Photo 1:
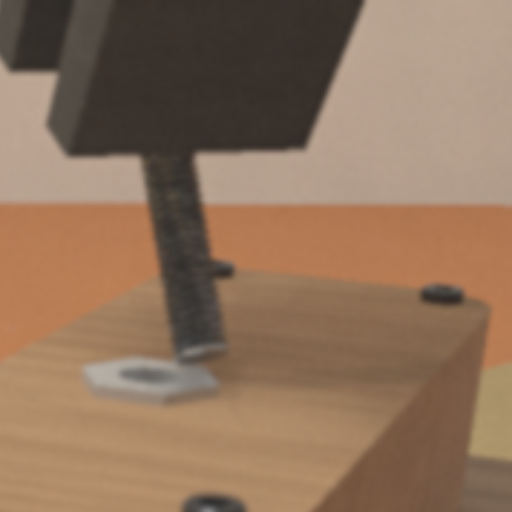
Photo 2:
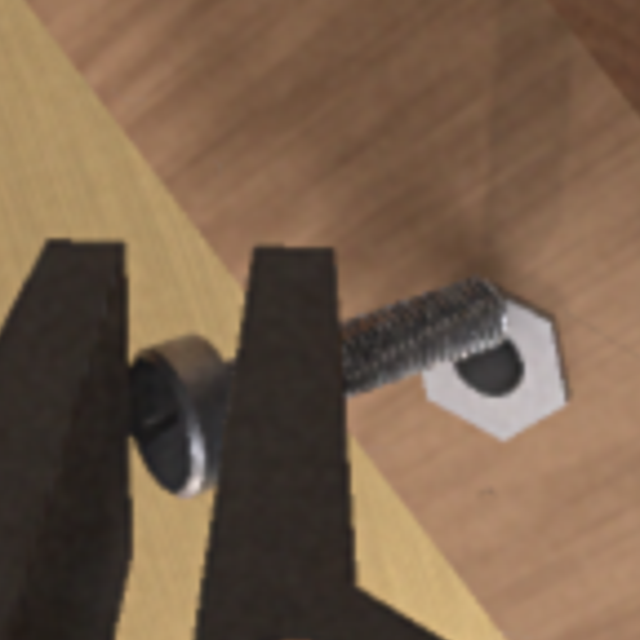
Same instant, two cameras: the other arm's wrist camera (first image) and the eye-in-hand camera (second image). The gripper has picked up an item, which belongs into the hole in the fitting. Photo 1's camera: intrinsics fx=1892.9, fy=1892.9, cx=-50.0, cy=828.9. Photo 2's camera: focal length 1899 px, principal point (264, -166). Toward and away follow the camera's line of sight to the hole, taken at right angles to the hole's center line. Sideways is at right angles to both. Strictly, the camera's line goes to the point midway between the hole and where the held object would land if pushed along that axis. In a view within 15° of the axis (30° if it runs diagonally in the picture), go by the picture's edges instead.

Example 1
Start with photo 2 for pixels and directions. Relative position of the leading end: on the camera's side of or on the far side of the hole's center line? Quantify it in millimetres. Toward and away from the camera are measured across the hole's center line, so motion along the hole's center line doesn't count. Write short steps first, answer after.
Photo 2: leading end at (486, 309), hole at (487, 361)
Photo 1: leading end at (202, 357), hole at (150, 375)
Let g be the gap along the axis, d the offset away from photo 2's camera, and s the offset to the right in photo 2
s ≈ -2.2 mm
In photo 2 it looks -2.7 mm out along the axis: 0.58 g + 0.81 d + 0.01 s = -2.7
In photo 1 it looks 1.7 mm out along the axis: 0.97 g + 0.01 d - 0.24 s = 1.7
Solving: g = 1.3 mm, d = -4.2 mm
Answer: 4.2 mm to the camera's side

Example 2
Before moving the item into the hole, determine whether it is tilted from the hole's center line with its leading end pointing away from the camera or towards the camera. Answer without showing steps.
Towards

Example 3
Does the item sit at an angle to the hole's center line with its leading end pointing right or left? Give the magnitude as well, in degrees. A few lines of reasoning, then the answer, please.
Leading end at (486, 309)
20 mm back along its center line: (243, 395)
If it were straight, that would be at (367, 456)
The difference has a component of 138.4 px left
At about 16.41 px/mm, that's 138.4 / 16.41 = 8.4 mm
Its back end leans asin(8.4 / 20) = 25° that way, so its leading end points right
Answer: 25° right
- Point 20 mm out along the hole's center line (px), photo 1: (169, 127)
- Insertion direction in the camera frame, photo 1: [-0.03, 0.89, 0.46]
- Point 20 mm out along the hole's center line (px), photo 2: (370, 512)
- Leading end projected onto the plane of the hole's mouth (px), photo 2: (493, 301)
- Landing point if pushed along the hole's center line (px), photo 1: (200, 372)

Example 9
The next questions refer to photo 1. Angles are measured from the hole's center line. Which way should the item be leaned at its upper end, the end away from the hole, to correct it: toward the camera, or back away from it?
Toward the camera

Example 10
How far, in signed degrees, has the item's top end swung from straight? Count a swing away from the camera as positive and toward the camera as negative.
+26°

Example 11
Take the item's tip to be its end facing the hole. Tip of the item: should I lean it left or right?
Left.

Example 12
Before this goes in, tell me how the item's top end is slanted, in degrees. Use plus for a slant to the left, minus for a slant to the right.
+14°
